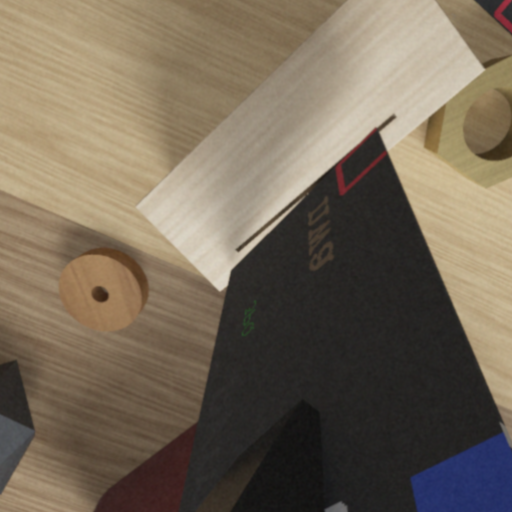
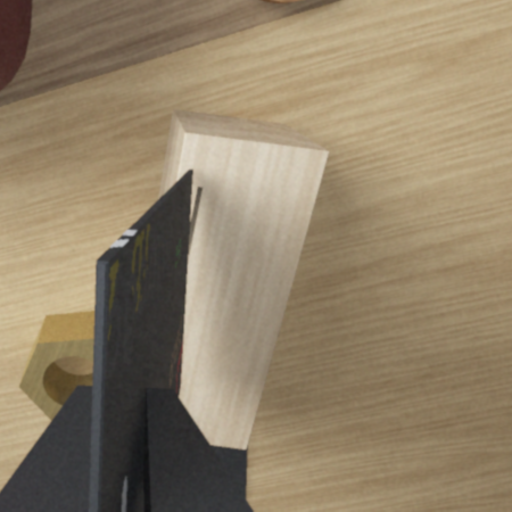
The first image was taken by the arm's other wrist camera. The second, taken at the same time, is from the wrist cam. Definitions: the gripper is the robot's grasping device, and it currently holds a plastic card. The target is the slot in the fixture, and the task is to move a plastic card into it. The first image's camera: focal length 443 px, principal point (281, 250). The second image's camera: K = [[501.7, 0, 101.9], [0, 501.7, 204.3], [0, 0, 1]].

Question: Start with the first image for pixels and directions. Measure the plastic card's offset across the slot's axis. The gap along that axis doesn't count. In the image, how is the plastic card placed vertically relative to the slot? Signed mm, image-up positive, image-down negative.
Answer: -3.7 mm
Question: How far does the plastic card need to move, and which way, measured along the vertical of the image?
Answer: 3.7 mm toward the top
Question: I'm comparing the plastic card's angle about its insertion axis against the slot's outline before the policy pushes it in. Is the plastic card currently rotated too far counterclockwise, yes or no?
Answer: Yes.
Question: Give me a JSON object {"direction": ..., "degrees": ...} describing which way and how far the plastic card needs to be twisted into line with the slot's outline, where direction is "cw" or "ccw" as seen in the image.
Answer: {"direction": "cw", "degrees": 7}
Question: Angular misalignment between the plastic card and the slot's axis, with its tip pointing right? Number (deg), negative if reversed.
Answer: -1
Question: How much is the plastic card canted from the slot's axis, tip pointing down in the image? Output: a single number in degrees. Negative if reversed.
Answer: -15
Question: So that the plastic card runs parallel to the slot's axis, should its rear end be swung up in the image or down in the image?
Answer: up
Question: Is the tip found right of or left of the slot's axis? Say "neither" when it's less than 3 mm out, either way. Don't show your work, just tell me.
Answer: left
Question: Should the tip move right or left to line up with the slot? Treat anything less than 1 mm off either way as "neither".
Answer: right
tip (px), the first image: (296, 206)
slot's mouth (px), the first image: (311, 187)
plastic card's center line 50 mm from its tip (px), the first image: (294, 359)
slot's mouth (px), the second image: (180, 287)
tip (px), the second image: (185, 280)
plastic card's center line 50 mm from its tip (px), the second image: (156, 380)
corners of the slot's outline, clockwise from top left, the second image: (196, 190), (202, 191), (166, 372), (161, 371)
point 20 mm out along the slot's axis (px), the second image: (188, 332)
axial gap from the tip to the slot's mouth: 6.2 mm
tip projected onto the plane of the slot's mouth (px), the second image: (182, 269)
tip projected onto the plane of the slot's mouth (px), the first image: (297, 201)
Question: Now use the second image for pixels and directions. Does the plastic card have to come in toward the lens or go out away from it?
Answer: out
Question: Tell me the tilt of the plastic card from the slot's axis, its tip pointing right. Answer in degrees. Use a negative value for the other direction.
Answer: +8
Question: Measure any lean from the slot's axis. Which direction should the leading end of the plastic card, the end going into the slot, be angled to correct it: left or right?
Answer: left
